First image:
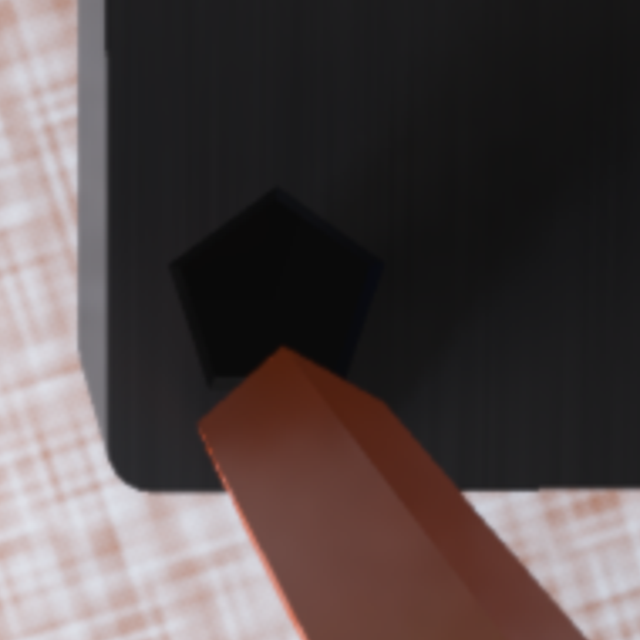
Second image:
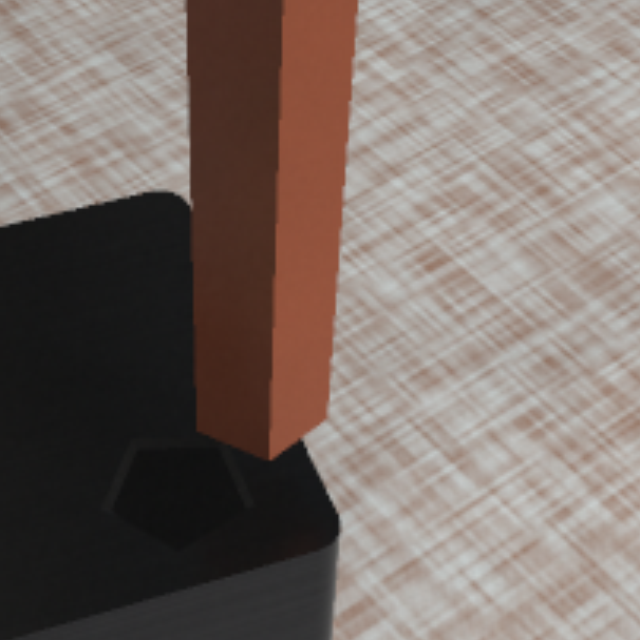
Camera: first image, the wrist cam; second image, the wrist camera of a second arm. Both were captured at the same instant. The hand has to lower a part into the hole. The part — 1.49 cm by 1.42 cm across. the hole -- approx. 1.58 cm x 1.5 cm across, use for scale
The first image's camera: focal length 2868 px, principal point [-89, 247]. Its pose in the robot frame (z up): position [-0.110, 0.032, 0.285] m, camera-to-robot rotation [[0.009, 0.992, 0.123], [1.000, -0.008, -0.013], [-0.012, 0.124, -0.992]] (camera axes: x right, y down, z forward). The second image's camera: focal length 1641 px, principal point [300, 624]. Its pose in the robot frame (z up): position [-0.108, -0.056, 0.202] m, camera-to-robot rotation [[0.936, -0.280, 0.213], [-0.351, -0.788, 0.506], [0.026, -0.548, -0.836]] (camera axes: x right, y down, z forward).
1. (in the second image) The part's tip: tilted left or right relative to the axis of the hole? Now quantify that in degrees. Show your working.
Tip at [259, 409]
50 mm back along its center line: [267, 31]
If it were straight, that would be at [262, 38]
The difference has a component of 6.0 px right
At about 11.28 px/mm, that's 6.0 / 11.28 = 0.5 mm
Its back end leans asin(0.5 / 50) = 1° that way, so its tip points left
=> Left, 1°
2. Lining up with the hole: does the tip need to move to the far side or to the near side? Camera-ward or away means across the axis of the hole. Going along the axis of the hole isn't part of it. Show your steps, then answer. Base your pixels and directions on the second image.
Tip at [259, 409], hole at [178, 487]
Gap along the axis ≈ 9.9 mm
Pushed straight in, it lands at [259, 463]
Its miss has a component of 22.2 px to the far side
Scale that way ≈ 6.62 px/mm
Offset = 22.2 / 6.62 = 3.4 mm
=> Near side
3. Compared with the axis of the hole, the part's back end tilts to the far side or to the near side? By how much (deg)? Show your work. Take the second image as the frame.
If it were straight, the part would be seen about 41° from end-on
It's seen about 42° from end-on
Its back end leans 42 - 41 = 1° to the far side, so its tip points to the near side
=> Far side, 1°
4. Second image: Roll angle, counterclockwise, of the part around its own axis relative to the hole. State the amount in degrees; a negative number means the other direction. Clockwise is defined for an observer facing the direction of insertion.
6
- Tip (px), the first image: [292, 442]
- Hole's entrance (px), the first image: [276, 298]
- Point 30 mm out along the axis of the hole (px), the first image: [323, 357]
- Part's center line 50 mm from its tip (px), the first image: [401, 608]
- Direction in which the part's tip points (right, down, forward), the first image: [0.00, -0.14, 0.99]
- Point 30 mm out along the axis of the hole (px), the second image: [167, 307]
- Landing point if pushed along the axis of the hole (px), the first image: [278, 419]
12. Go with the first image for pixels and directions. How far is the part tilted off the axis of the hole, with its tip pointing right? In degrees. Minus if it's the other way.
-1
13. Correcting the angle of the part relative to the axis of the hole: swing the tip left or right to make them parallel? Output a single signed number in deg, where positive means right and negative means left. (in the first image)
1
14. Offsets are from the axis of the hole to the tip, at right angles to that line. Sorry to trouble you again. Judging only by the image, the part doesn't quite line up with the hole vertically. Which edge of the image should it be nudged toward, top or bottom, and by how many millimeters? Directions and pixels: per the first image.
Top, 10.2 mm
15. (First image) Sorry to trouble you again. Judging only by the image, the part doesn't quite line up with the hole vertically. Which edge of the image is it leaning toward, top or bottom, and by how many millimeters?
Bottom, 10.2 mm
